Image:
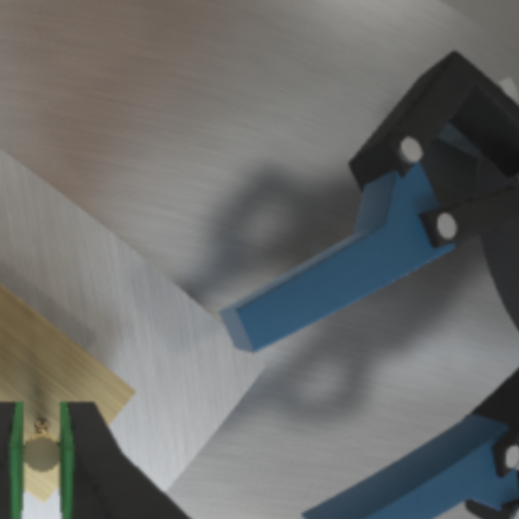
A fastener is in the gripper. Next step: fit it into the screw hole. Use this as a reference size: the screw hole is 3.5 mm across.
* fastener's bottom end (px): [41, 426]
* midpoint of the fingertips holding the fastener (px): [41, 444]
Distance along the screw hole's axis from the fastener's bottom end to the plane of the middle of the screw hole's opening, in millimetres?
Unclear from nearly end-on: about 0 to 6 mm. A look from the side would help.
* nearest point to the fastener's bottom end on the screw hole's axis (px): [42, 425]
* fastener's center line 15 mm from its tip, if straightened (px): [41, 442]
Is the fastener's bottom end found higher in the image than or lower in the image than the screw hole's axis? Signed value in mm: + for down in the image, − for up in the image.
+0.2
